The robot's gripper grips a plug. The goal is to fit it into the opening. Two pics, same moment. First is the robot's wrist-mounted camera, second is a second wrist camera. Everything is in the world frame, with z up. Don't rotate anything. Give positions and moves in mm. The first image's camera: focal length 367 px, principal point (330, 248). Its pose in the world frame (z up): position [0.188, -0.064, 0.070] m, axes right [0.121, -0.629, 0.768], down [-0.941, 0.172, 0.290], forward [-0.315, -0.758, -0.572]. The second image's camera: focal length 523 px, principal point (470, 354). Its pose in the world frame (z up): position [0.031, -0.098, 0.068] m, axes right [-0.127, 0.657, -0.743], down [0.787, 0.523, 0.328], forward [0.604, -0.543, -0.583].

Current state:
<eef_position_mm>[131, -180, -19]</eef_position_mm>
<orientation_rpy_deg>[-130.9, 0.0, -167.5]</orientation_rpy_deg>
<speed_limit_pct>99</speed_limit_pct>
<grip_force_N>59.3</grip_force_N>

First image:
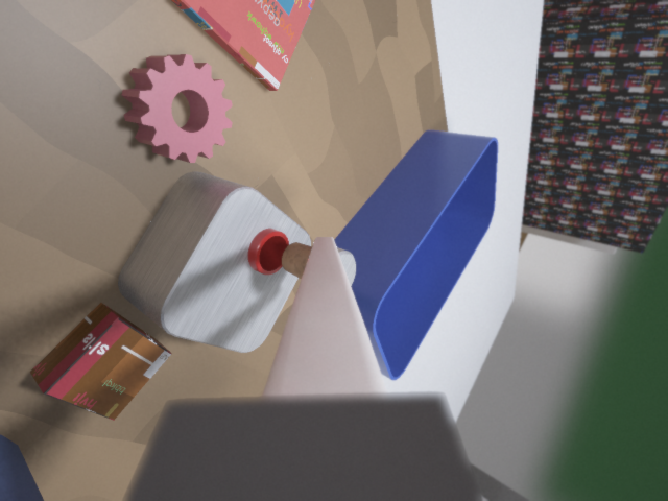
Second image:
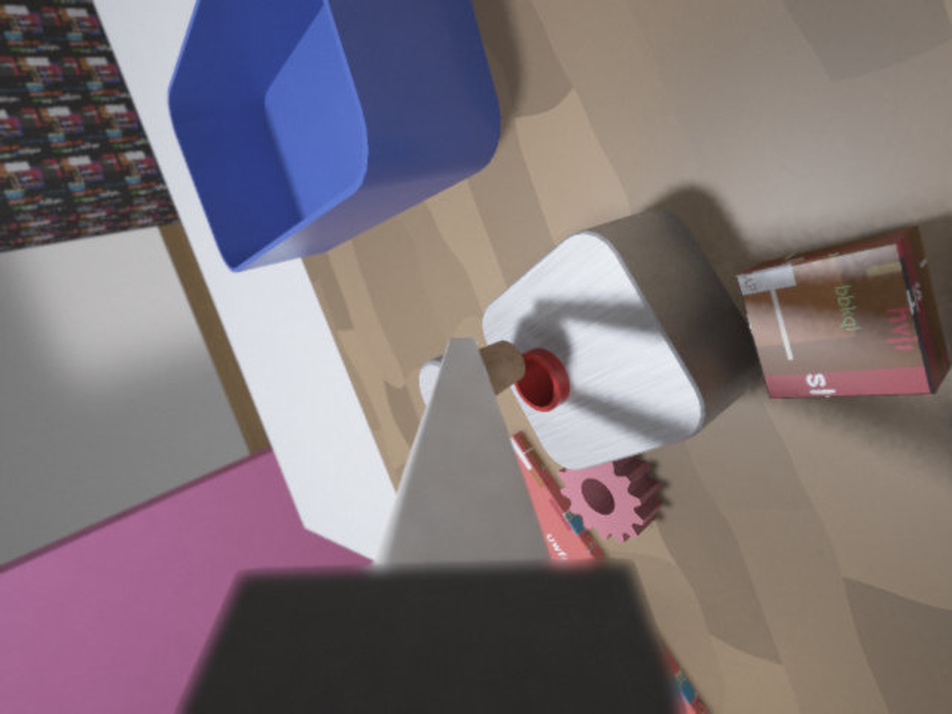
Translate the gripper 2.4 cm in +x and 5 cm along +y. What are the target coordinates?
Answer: [155, -130, -19]
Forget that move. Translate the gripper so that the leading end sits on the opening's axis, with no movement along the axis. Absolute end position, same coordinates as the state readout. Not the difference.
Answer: [134, -170, -19]
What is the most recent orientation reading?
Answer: [-130.9, 0.0, -167.5]
